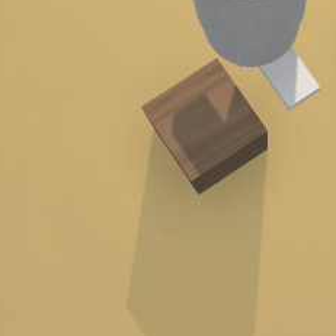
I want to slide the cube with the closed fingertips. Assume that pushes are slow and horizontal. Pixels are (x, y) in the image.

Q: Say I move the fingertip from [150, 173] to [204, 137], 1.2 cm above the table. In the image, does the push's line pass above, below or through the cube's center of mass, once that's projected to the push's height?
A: Through it

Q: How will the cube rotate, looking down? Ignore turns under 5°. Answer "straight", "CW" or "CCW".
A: straight
